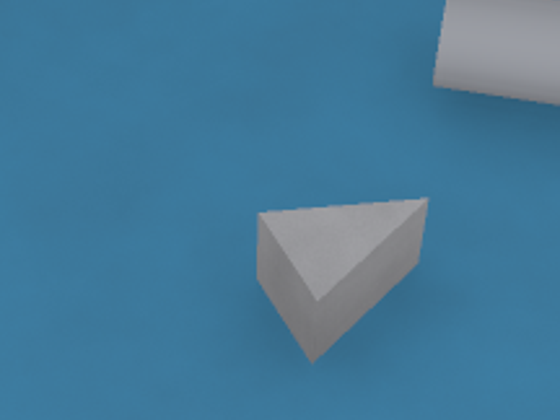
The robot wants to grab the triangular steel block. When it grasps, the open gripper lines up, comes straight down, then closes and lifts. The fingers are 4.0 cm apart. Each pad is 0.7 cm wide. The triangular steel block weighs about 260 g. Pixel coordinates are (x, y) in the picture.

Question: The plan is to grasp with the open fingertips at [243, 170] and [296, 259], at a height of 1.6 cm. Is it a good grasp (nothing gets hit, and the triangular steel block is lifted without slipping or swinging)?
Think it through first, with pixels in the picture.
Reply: Way in: a finger hits the triangular steel block at [314, 235].
Answer: No.
